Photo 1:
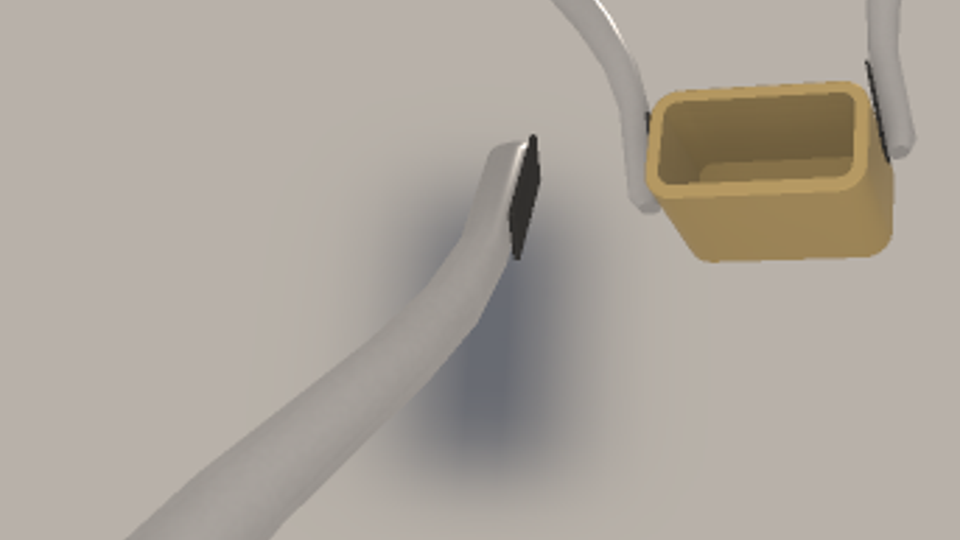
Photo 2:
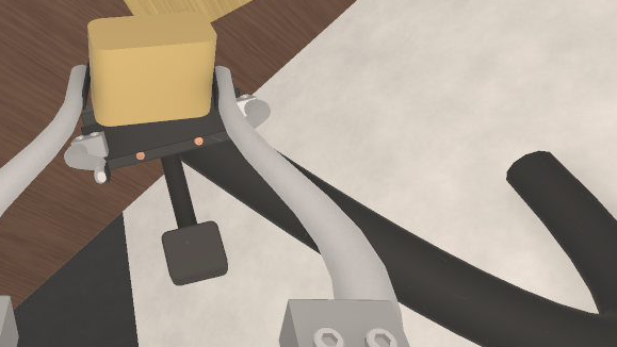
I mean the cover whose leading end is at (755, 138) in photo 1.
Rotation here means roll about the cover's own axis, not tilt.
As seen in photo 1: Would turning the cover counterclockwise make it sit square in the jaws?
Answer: yes
